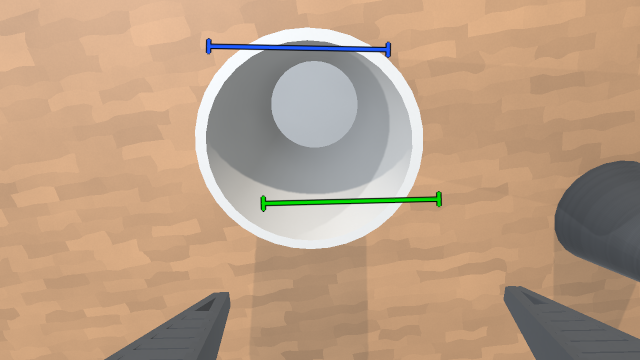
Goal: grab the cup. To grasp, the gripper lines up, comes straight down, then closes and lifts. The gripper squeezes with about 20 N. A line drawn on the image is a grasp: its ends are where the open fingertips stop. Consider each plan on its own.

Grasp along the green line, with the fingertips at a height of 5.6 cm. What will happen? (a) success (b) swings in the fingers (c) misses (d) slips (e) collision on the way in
e

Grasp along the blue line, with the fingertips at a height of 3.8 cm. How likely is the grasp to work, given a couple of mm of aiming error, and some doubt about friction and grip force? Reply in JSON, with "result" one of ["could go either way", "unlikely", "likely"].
{"result": "unlikely"}
